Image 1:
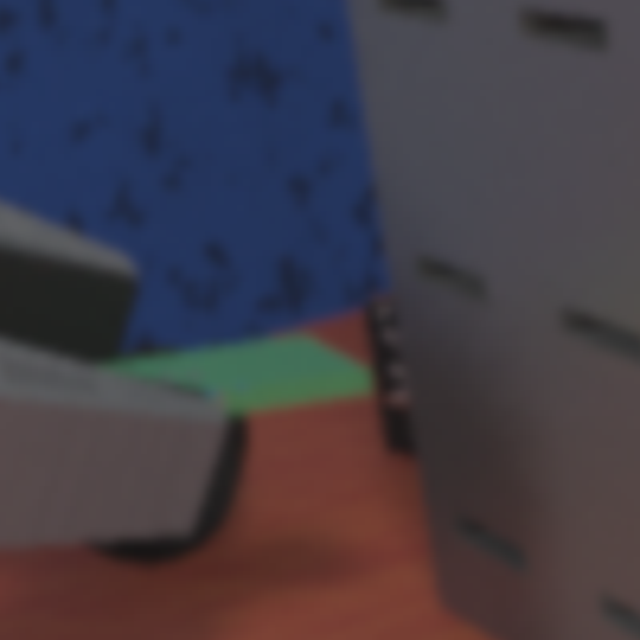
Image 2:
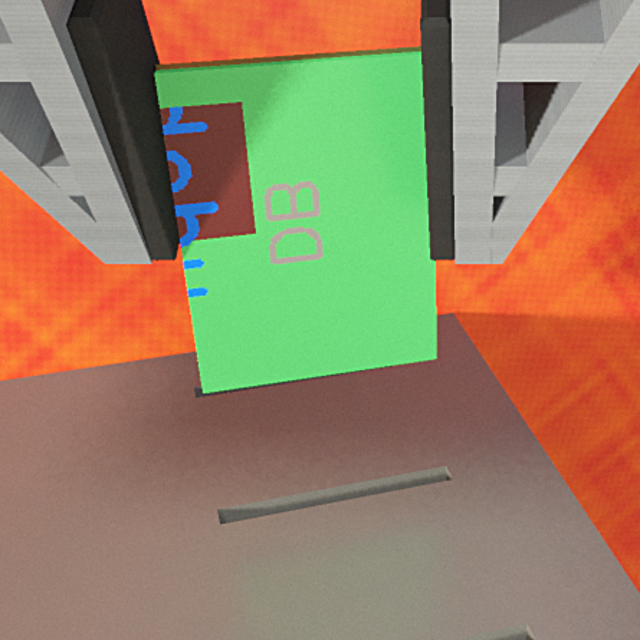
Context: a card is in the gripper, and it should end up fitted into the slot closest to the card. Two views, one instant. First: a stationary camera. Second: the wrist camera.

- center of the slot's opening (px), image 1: (451, 278)
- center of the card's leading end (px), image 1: (338, 362)
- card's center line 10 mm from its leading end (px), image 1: (231, 378)
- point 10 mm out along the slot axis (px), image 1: (345, 296)
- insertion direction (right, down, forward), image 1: [0.92, -0.21, 0.33]
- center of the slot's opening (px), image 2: (337, 494)
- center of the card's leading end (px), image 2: (321, 371)
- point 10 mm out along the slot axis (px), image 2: (330, 414)
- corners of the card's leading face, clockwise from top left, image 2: (201, 383), (431, 350), (436, 360), (203, 394)
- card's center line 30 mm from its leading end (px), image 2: (298, 80)
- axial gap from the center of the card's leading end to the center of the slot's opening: 12 mm
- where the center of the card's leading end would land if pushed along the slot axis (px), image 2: (329, 462)
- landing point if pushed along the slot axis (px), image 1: (459, 341)
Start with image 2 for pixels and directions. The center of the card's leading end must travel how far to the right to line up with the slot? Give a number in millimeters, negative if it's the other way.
1
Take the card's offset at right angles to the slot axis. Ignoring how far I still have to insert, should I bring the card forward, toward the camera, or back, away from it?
I should bring it forward.
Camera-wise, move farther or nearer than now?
Nearer
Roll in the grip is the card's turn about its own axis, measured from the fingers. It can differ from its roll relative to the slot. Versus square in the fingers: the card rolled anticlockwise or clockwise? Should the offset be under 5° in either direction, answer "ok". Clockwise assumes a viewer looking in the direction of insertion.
anticlockwise
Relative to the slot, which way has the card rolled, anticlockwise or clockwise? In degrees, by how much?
clockwise, 1°
